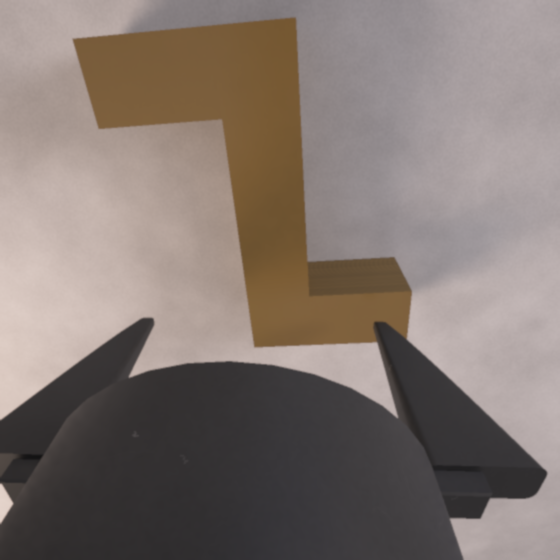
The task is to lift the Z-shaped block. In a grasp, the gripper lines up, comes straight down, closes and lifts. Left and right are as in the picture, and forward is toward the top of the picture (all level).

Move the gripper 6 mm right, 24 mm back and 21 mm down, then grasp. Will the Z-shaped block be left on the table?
Yes.

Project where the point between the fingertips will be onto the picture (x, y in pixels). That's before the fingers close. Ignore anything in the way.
(281, 338)
